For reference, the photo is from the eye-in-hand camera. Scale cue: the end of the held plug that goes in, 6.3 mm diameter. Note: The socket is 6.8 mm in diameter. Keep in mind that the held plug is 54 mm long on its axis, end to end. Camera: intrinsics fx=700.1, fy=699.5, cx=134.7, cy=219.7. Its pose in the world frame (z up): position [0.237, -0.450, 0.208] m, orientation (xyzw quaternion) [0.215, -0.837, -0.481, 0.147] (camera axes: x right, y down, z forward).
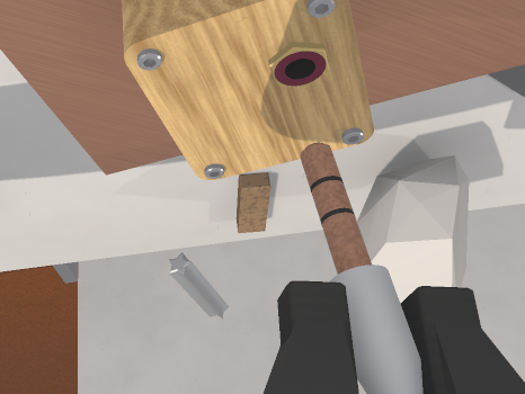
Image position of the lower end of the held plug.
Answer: [314, 149]
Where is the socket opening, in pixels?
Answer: [300, 69]
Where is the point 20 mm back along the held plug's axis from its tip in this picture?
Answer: [342, 232]
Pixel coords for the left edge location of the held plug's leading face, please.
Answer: [303, 152]
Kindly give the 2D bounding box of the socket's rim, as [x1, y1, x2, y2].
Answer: [284, 58, 315, 79]
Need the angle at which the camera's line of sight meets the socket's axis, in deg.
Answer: 50°
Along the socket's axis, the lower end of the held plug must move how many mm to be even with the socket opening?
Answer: 23 mm
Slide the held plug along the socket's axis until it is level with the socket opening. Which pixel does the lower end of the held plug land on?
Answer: [296, 62]
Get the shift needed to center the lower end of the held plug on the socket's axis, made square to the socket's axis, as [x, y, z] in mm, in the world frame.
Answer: [-2.0, 1.2, 0.0]
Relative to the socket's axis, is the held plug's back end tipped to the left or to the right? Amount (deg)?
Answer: Right, 6°
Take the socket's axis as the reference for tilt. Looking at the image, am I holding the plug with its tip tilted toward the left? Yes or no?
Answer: Yes
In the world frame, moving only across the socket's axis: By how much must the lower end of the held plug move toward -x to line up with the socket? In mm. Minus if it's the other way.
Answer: 2
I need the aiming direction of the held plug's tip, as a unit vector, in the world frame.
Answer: [0.06, 0.08, -0.99]
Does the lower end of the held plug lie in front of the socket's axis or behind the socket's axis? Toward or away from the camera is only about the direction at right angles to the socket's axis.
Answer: In front
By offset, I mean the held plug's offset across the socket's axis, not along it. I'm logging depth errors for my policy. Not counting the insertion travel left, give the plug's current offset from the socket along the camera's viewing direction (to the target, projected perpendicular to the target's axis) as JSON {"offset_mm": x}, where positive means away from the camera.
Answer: {"offset_mm": -2}
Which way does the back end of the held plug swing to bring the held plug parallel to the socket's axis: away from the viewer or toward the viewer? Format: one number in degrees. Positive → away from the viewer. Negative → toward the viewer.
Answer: 1
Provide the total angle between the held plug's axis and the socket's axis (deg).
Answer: 6°
